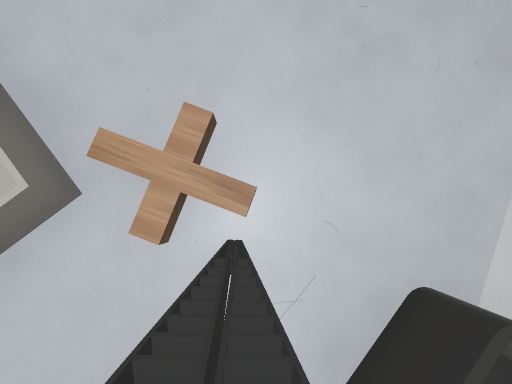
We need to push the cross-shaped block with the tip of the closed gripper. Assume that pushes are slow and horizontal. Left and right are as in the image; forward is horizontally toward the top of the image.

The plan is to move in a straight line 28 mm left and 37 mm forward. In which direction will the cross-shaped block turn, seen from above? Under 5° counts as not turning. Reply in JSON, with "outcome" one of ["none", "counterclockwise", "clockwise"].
{"outcome": "counterclockwise"}
